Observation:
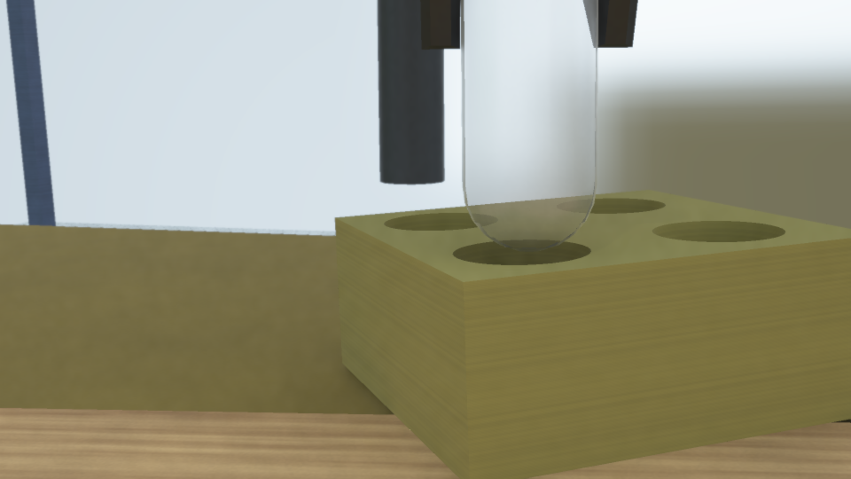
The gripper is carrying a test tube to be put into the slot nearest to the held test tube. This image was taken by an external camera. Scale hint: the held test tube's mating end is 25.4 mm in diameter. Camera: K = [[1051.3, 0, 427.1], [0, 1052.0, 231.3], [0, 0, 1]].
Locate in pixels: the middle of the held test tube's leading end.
[529, 249]
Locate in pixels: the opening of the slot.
[521, 251]
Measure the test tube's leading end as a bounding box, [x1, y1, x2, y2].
[515, 247, 542, 251]
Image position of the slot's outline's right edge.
[590, 250]
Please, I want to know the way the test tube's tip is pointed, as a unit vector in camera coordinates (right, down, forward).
[0.01, 0.99, 0.13]
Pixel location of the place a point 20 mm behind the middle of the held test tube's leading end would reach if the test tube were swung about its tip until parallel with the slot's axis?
[526, 144]
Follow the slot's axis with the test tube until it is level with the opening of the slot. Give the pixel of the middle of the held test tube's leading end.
[529, 253]
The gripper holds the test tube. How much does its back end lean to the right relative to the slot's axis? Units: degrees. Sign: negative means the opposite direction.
+1
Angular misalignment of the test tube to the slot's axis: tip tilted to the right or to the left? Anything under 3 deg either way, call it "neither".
neither
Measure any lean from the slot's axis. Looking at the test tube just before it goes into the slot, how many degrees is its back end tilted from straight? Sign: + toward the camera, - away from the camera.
-2°
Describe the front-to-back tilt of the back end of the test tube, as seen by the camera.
Leaning away from the camera
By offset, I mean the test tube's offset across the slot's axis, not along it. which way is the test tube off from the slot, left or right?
right
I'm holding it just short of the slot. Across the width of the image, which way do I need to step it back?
To the left.
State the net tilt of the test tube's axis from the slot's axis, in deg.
2 deg
